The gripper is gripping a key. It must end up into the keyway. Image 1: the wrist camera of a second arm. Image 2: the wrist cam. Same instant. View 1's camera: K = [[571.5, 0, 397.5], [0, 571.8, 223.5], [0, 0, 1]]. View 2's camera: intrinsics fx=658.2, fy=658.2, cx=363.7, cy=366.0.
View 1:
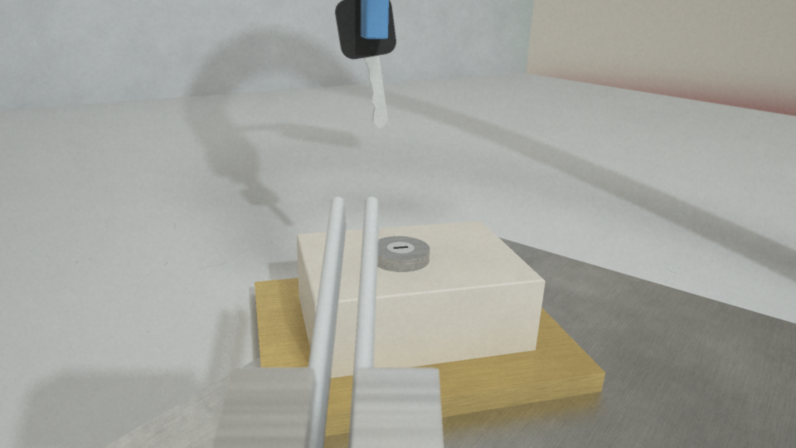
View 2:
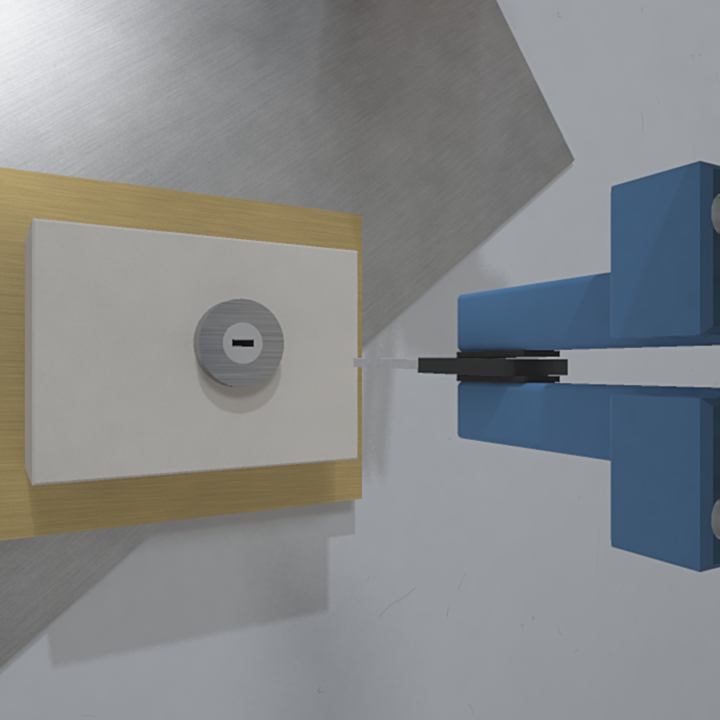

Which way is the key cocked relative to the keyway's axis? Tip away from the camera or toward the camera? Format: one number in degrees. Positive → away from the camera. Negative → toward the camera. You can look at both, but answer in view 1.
1

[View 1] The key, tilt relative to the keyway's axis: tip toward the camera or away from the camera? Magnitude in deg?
Away, 1 degree

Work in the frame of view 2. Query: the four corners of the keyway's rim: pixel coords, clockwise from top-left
x=231, y=339, x=253, y=339, x=253, y=346, x=231, y=346

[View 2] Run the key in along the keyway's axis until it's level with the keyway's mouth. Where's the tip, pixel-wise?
x=271, y=363

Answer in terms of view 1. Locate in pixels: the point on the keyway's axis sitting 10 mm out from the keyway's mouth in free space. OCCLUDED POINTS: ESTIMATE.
x=401, y=228

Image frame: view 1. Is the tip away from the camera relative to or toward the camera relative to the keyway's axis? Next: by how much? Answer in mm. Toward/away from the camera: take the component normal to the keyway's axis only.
Away, 3.7 mm

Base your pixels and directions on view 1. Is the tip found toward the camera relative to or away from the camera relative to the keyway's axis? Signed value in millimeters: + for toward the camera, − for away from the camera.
-3.7

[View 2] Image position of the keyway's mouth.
x=242, y=343

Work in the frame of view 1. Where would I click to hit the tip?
x=380, y=127

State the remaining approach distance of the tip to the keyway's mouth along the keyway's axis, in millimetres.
57.3 mm

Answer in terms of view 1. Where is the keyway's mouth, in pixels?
x=400, y=247

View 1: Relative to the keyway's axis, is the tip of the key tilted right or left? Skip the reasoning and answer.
Right

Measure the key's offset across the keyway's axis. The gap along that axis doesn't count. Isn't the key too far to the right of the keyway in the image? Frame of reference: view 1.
No

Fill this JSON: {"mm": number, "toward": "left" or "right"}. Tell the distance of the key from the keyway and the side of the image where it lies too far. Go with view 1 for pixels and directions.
{"mm": 11.0, "toward": "left"}

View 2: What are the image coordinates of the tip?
x=357, y=362

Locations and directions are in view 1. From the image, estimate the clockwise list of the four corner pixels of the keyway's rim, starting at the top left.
x=392, y=247, x=407, y=246, x=408, y=247, x=393, y=249

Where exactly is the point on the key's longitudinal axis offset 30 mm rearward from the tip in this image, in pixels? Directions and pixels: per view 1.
x=370, y=58

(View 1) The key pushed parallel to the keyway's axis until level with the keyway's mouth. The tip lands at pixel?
x=378, y=243

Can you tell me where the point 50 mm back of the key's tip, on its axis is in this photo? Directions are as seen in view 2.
x=520, y=366

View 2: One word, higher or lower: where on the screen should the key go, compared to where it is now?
higher

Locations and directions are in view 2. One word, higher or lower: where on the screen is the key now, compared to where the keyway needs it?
lower
